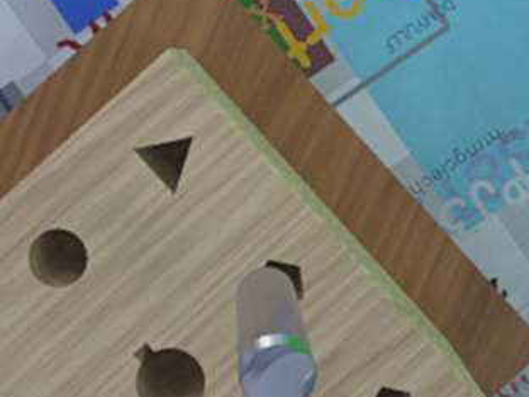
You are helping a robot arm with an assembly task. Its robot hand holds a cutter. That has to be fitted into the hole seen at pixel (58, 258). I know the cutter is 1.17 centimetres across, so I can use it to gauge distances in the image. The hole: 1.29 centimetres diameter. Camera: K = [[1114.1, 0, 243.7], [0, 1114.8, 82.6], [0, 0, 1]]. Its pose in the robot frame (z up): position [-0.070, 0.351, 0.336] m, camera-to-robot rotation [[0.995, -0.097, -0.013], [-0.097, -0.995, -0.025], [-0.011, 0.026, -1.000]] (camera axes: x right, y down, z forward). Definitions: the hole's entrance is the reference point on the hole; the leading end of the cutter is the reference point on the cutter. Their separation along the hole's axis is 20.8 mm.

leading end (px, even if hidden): (265, 295)
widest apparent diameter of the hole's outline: 60 px
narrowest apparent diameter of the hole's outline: 59 px
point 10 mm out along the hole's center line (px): (49, 267)
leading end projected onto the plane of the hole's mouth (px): (264, 274)
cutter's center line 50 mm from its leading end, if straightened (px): (268, 367)
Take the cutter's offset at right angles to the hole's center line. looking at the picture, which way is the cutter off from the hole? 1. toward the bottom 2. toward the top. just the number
1
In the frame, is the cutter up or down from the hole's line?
It's down from the line in the frame.
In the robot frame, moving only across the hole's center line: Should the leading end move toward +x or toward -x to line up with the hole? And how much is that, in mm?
-x, 43.9 mm
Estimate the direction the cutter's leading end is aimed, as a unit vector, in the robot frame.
[-0.03, 0.00, -1.00]
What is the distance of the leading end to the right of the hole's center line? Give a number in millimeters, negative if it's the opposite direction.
44.4
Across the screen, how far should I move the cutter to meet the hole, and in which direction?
44.4 mm to the left
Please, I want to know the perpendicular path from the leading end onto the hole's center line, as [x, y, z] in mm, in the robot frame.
[-43.9, 7.7, 0.0]
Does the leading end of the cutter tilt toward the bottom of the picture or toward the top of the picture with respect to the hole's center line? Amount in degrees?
0°
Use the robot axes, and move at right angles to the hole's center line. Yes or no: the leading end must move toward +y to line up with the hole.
yes
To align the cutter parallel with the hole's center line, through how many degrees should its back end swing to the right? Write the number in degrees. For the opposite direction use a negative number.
-1
